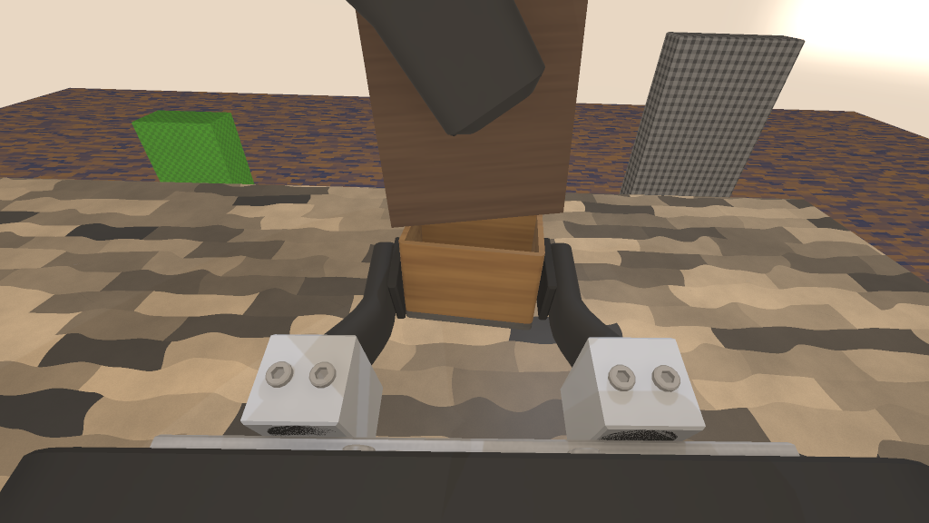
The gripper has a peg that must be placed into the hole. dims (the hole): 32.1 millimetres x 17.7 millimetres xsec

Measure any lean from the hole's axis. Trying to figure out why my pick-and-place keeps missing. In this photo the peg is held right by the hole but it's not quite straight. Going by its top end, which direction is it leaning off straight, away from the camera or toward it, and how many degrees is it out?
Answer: Away from the camera, 3°
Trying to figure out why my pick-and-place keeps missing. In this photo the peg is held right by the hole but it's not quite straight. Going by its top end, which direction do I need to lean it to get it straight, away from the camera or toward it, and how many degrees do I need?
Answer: Toward the camera, 3°
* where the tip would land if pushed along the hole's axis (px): (470, 259)
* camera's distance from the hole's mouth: 9.8 cm
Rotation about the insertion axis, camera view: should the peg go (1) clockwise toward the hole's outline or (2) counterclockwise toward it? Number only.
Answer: 1
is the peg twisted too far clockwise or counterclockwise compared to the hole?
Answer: counterclockwise
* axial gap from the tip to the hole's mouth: 15.3 mm
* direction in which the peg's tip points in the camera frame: [0.04, 0.83, 0.55]
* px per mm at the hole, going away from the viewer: 2.1
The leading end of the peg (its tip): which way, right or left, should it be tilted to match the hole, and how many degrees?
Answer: Left, 4°
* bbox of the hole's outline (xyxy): [404, 204, 539, 252]
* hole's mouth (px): (474, 226)
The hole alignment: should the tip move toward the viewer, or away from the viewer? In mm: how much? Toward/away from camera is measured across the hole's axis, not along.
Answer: 14.0 mm away
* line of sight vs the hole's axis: 57°
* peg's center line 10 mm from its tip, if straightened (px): (474, 152)
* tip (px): (472, 199)
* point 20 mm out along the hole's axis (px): (478, 151)
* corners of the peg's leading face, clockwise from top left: (395, 188), (538, 176), (563, 212), (391, 227)
